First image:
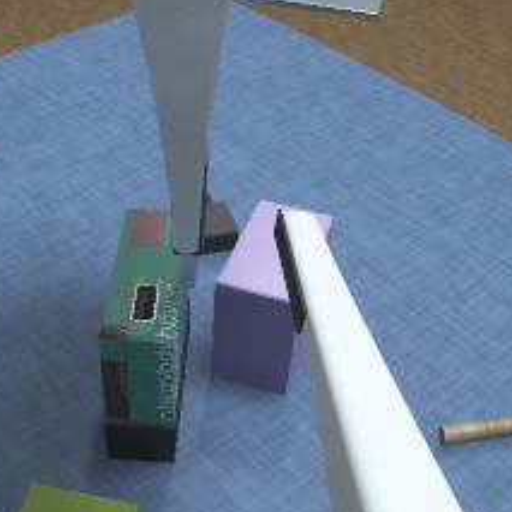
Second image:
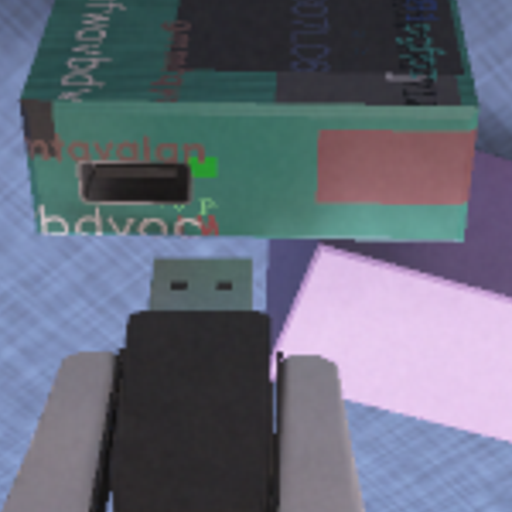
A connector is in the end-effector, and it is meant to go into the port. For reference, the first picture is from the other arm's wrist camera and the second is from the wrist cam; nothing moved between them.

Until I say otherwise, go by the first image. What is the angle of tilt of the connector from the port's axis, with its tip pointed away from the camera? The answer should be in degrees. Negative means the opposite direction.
-2
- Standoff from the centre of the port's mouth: 3.4 mm
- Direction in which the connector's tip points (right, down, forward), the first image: [0.06, 0.82, 0.57]
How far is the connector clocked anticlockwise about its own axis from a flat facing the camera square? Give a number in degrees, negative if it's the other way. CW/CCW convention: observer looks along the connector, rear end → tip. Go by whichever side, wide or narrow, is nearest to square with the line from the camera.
-3
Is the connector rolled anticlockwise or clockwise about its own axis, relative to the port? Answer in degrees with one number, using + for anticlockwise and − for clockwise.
0
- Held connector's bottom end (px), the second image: (203, 272)
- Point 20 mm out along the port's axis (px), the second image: (115, 283)
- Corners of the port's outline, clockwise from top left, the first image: (138, 284), (158, 285), (152, 320), (131, 319)
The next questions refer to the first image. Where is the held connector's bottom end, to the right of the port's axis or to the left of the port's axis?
Right
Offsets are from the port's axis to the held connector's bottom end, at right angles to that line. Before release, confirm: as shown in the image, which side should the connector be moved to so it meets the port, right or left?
Left
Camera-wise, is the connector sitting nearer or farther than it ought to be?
farther
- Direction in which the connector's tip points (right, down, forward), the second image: [-0.01, -0.64, 0.77]
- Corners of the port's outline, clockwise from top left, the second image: (79, 162), (188, 164), (190, 202), (83, 200)
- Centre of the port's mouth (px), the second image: (135, 182)
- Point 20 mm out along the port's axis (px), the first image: (142, 241)
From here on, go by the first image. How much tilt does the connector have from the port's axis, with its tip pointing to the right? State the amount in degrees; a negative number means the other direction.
-1
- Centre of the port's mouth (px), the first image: (145, 302)
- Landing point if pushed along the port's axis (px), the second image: (205, 256)
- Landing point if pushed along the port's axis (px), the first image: (188, 283)
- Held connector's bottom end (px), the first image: (188, 273)
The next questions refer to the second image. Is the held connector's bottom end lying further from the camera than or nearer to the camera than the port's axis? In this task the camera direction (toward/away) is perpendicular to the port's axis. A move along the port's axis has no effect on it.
Further
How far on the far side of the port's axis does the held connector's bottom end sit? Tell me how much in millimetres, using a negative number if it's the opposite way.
8.9
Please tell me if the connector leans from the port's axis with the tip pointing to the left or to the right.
Left
